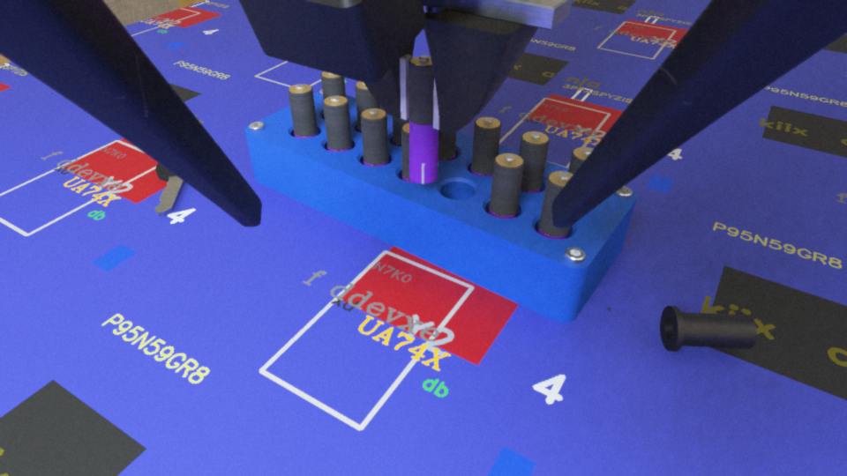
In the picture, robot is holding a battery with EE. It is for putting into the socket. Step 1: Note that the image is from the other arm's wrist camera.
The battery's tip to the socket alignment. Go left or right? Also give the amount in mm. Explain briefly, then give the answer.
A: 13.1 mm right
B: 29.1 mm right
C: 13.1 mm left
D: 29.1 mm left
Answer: Tip at (423, 177), socket at (457, 188)
Gap along the axis ≈ 6.5 mm
Pushed straight in, it lands at (423, 192)
Its miss has a component of 34.1 px left
Scale that way ≈ 2.6 px/mm
Offset = 34.1 / 2.6 = 13.1 mm
So: A

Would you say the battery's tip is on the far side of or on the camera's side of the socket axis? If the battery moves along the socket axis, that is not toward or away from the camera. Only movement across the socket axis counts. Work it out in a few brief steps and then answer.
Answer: Tip at (423, 177), socket at (457, 188)
Gap along the axis ≈ 6.5 mm
Pushed straight in, it lands at (423, 192)
Its miss has a component of 4.8 px towards the camera
Scale that way ≈ 1.45 px/mm
Offset = 4.8 / 1.45 = 3.3 mm
So: camera's side

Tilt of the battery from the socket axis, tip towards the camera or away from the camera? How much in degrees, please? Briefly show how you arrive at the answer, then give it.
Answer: If it were straight, the battery would be seen about 57° from end-on
It's seen about 61° from end-on
Its upper end leans 61 - 57 = 4° away from the camera, so its tip points towards the camera
So: towards, 4°
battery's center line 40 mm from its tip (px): (424, 72)
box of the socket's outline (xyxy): [440, 178, 475, 198]
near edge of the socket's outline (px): (457, 198)
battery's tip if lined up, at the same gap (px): (458, 174)
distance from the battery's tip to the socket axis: 13.5 mm
